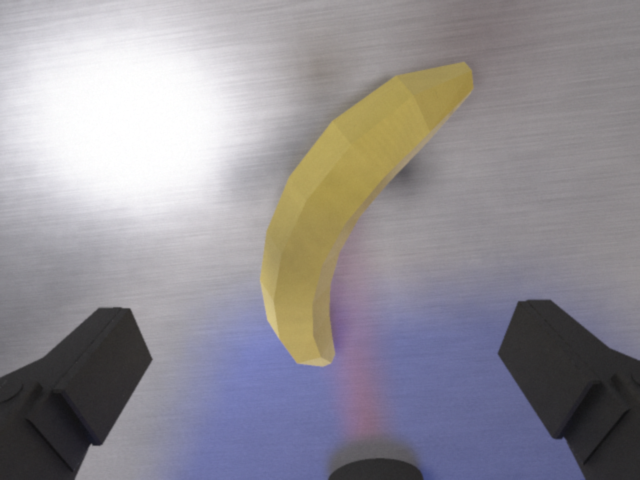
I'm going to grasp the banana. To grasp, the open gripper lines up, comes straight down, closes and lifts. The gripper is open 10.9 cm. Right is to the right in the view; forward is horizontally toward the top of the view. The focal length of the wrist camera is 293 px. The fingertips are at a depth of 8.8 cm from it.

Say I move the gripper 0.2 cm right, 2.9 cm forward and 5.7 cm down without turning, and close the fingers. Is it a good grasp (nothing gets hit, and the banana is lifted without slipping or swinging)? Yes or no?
Yes
